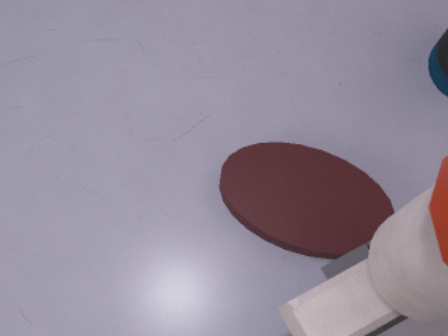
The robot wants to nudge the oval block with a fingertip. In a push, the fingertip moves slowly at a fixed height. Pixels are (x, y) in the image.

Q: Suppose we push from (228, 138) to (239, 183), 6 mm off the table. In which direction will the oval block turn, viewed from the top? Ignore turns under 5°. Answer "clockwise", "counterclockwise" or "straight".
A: counterclockwise
